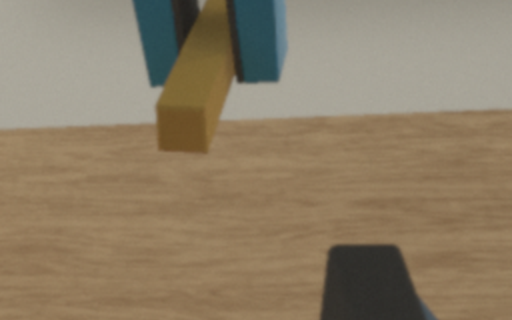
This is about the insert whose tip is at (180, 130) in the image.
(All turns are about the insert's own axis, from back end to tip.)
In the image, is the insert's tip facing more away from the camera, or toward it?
Toward
